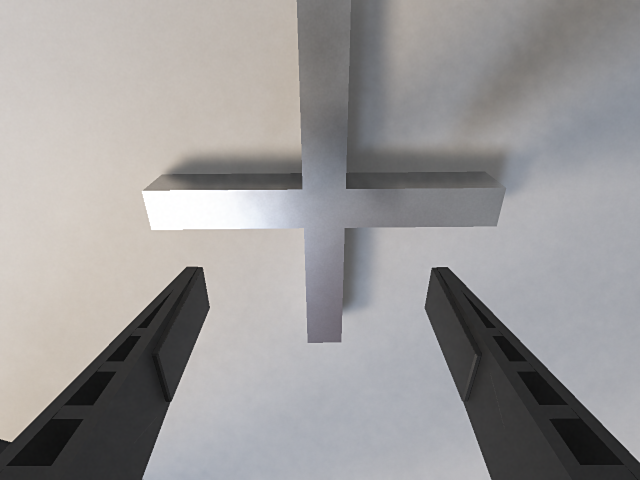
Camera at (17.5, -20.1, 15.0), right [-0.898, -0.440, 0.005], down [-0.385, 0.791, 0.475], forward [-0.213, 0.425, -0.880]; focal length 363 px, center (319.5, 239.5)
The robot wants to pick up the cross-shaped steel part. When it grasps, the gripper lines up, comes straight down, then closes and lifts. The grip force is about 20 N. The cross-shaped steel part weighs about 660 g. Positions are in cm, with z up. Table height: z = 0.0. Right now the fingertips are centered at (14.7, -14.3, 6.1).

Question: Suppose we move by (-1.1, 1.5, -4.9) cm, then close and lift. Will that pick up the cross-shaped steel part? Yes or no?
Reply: Yes

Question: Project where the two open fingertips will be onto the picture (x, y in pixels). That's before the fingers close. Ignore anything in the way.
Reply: (250, 255) and (400, 255)

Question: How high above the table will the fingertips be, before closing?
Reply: 1.2 cm
